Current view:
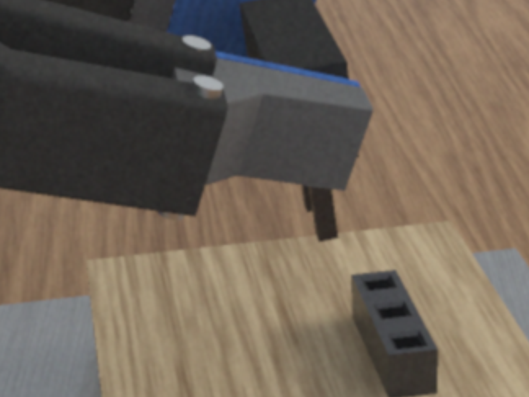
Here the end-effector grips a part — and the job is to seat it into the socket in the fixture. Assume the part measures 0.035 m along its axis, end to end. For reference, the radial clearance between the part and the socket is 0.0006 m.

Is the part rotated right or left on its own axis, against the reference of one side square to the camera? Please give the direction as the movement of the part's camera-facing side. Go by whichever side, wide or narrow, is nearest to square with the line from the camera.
right
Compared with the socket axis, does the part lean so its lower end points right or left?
right
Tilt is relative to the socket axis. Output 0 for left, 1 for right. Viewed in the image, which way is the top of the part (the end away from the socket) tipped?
0
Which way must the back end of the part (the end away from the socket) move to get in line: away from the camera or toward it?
Away from the camera
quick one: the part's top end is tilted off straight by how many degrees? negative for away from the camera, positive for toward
+3°
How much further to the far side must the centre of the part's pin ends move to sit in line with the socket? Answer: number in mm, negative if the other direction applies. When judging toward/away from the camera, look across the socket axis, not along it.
3.7
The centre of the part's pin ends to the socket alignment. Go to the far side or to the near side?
far side
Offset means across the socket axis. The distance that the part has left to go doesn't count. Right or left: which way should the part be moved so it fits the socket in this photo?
right
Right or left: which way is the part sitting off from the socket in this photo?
left
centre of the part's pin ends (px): (314, 206)
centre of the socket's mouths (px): (392, 310)
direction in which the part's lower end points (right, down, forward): [0.15, 0.86, 0.50]
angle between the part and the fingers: 66°
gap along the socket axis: 24.2 mm
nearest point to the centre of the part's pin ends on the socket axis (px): (392, 196)
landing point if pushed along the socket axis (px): (318, 320)
